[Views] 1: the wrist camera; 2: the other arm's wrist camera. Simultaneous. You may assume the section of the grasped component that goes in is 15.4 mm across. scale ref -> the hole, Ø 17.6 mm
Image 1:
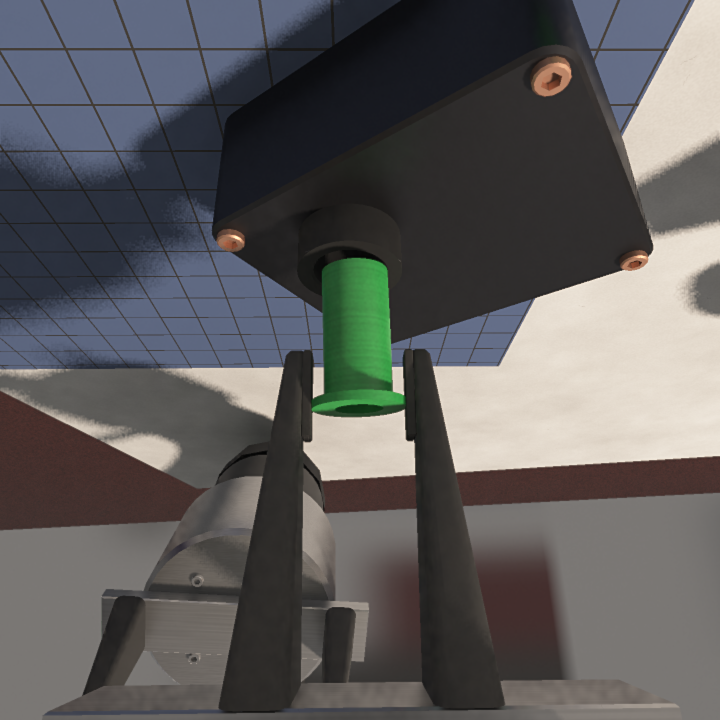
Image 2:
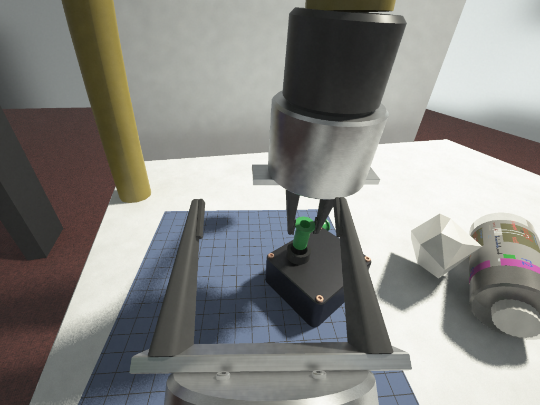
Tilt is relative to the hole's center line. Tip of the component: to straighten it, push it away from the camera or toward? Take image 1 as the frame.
Away
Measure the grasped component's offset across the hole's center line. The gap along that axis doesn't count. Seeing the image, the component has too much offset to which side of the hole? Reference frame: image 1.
The right
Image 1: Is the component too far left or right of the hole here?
right
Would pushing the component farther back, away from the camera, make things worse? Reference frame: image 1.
No
